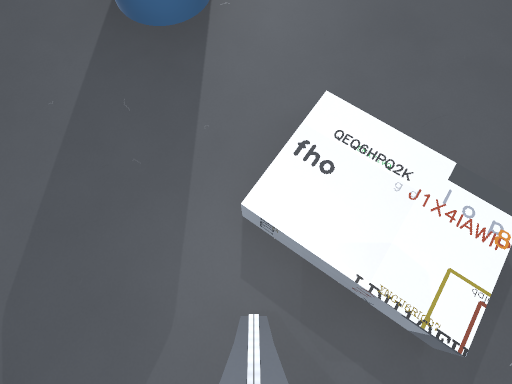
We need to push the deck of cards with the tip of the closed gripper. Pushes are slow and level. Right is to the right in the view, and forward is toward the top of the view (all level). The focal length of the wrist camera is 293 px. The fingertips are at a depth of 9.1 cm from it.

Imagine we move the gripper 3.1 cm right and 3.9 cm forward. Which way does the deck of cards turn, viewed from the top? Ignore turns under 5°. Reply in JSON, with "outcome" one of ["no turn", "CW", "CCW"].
{"outcome": "CW"}
